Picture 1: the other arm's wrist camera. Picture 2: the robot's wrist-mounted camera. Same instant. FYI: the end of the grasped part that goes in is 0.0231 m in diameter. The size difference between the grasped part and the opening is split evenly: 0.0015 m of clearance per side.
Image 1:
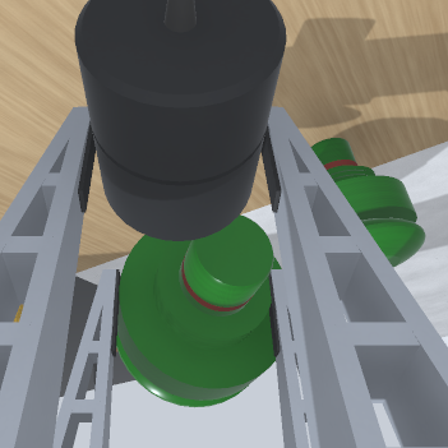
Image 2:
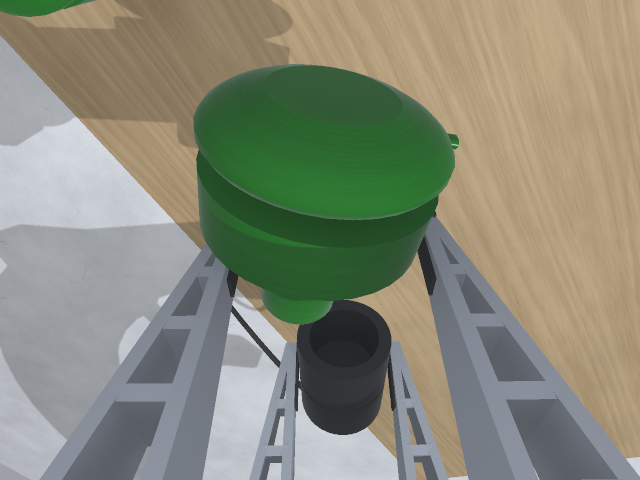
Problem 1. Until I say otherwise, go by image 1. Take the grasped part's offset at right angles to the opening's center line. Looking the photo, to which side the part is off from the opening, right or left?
Right
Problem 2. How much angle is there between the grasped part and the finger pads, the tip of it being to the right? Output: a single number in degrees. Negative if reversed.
10
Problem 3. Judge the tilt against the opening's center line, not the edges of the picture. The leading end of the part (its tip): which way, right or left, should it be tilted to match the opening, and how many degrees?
Left, 9°
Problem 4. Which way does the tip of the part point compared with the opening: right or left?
Right
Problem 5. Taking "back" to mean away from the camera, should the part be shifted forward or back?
back
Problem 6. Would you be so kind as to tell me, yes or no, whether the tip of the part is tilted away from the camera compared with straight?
Yes
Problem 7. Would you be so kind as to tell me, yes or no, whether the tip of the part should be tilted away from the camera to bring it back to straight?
No
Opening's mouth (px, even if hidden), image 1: (177, 172)
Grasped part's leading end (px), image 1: (234, 247)
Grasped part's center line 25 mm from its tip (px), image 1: (213, 283)
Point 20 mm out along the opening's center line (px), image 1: (176, 214)
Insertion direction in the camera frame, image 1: [0.00, -0.60, -0.80]
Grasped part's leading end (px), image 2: (297, 295)
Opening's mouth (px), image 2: (343, 336)
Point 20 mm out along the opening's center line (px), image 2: (345, 301)
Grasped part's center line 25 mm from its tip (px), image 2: (307, 238)
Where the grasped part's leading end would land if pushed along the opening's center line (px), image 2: (301, 348)
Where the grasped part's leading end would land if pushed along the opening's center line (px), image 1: (247, 191)
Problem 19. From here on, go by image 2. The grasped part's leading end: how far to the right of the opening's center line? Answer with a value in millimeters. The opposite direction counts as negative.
-16
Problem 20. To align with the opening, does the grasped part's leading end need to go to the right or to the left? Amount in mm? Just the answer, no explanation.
Right, 16 mm
